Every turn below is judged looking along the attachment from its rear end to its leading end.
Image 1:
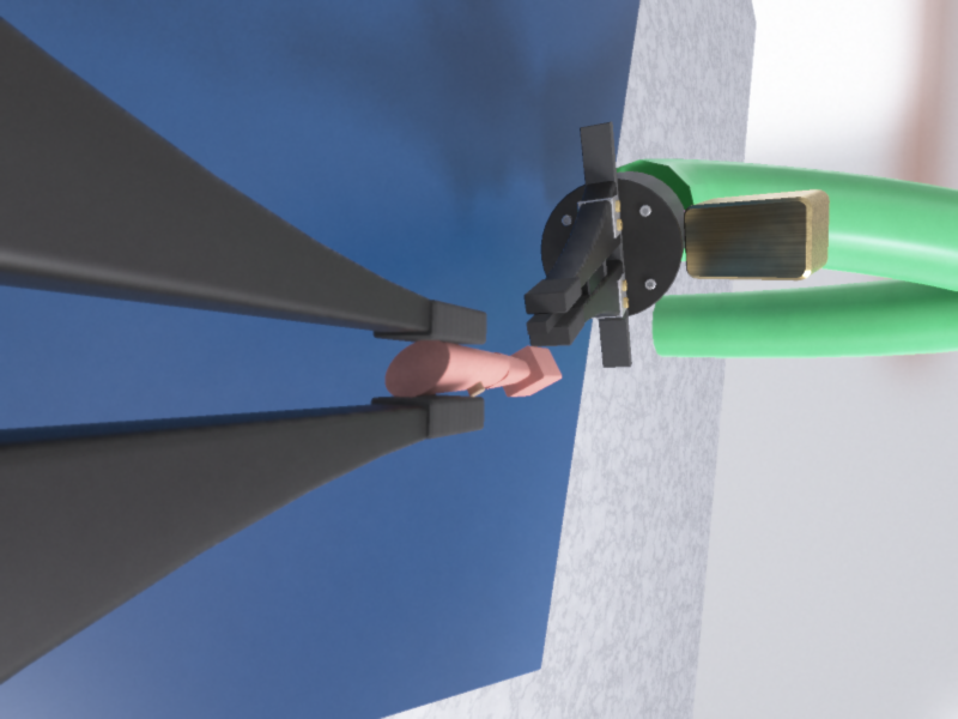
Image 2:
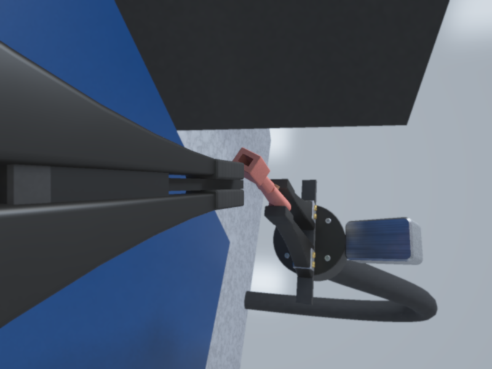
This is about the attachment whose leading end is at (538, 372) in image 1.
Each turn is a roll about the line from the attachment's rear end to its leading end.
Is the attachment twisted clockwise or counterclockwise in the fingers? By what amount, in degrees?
Counterclockwise, 29 degrees
